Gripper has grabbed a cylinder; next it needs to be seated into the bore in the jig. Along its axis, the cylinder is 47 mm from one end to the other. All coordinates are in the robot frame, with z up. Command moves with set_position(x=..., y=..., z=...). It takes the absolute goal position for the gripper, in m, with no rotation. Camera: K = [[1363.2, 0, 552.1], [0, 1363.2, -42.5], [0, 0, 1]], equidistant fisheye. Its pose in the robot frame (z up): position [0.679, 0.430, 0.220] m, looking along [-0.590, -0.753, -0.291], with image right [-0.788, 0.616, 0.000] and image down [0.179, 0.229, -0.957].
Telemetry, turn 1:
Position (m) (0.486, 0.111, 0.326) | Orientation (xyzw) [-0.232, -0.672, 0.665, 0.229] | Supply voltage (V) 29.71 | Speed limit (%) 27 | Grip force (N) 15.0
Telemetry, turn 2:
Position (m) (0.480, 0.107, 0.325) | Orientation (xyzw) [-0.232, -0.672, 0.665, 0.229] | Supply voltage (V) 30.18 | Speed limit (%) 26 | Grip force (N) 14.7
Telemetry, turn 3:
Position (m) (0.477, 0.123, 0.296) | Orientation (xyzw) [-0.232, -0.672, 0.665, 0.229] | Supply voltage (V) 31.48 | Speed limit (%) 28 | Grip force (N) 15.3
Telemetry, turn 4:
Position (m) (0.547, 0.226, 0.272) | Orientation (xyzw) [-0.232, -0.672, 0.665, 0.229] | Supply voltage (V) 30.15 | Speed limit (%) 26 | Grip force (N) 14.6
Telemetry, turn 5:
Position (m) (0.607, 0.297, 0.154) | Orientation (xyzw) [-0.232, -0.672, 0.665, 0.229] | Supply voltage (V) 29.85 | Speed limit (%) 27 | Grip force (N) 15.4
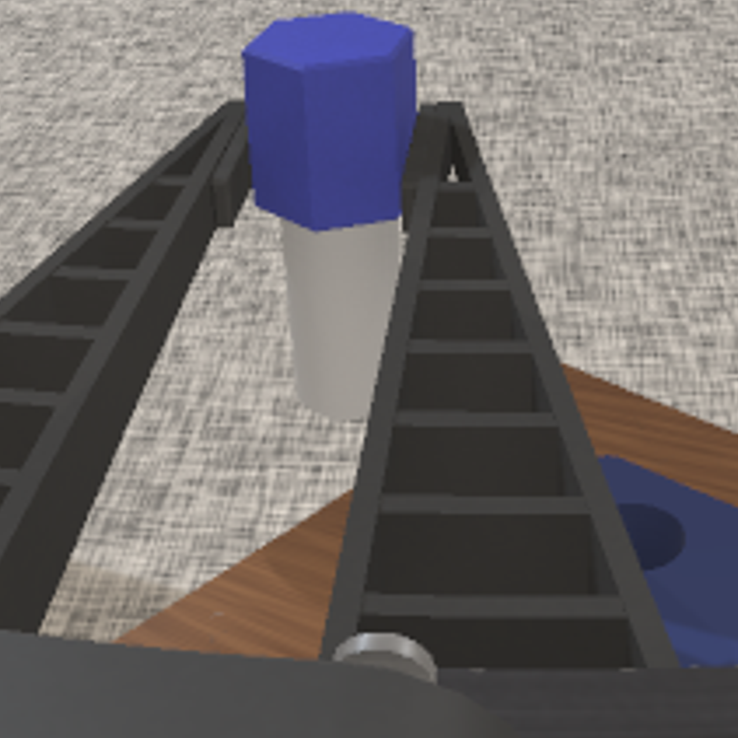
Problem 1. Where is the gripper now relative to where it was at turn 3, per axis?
(0.130, 0.174, -0.142)
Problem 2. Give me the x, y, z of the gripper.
(0.607, 0.297, 0.154)
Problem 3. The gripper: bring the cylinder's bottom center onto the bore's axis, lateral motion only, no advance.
set_position(x=0.577, y=0.317, z=0.154)
